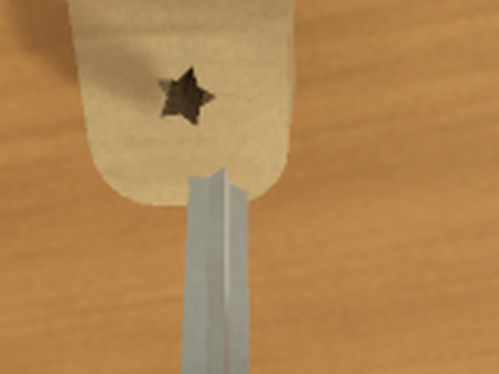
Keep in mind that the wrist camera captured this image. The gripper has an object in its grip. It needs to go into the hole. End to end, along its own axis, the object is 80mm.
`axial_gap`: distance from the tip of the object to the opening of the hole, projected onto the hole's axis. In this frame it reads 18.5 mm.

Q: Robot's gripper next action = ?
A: Tilt the object's back end 7° left and 8° to the near side, pivoting on its tip. Roll it 4° counterclockwise, as seen from its back end. Move the object 8 mm left and 5 mm to the near side. Then push it straight in.

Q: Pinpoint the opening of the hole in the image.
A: [184, 97]

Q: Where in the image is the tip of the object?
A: [215, 190]

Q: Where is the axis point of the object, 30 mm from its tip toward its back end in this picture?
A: [213, 329]

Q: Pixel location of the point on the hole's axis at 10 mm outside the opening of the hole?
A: [176, 124]

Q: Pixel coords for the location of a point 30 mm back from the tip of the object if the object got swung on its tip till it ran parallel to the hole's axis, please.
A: [193, 299]

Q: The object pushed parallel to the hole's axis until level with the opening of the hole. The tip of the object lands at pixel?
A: [226, 137]

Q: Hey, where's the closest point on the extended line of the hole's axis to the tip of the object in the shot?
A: [169, 148]

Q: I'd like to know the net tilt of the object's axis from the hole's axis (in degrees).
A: 11°
